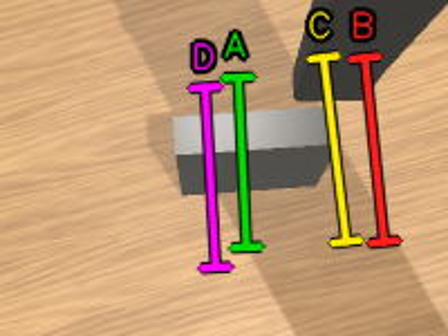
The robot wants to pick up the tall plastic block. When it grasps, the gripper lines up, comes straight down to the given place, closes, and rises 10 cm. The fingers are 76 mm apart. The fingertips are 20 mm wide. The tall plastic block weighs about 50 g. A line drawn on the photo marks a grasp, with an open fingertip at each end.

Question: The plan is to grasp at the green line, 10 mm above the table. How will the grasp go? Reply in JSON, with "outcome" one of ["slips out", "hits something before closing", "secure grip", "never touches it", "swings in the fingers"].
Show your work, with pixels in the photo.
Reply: Open fingertips: (238, 77) and (246, 247)
Way in: clear.
The fingers overlap it by 56 mm from their tips.
Width at the pads: 14 mm
Once gripped, the pads press on it head-on.
Weight: about 50 g
Center of mass: (251, 155), 3 mm horizontally from the middle of where it's gripped
The pads can hold that.
Answer: {"outcome": "secure grip"}
